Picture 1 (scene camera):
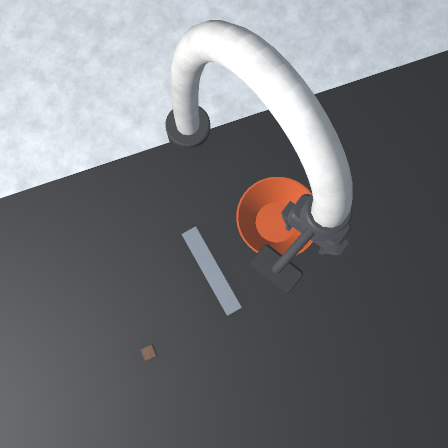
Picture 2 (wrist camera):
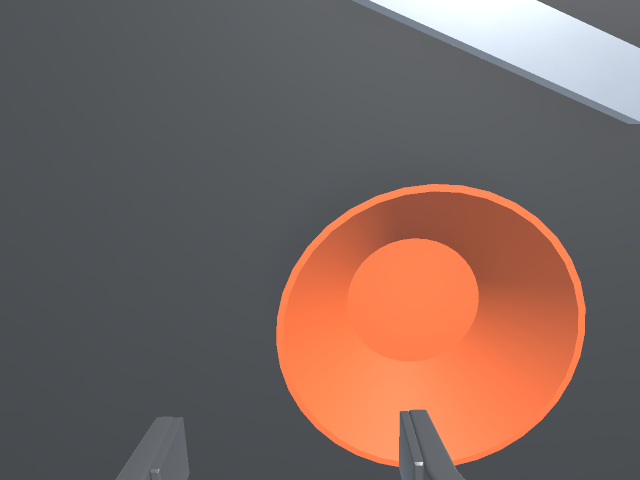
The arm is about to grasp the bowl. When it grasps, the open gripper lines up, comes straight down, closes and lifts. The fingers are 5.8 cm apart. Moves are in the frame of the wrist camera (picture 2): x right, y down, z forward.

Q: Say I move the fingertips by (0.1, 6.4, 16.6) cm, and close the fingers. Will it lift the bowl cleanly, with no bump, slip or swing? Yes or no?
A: No

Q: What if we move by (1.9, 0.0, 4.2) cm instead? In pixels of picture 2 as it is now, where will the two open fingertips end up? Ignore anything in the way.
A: (271, 396) and (434, 392)

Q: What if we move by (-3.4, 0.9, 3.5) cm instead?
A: (115, 428) and (284, 423)

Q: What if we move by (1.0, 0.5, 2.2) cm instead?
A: (238, 431) and (420, 426)

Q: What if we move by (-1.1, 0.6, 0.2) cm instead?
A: (148, 461) and (356, 456)

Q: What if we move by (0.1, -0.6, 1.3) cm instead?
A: (203, 408) and (397, 403)

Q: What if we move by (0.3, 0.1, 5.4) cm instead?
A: (233, 389) and (384, 385)

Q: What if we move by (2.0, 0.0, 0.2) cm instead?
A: (261, 442) and (470, 436)

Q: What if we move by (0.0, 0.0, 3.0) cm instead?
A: (211, 407) and (384, 402)
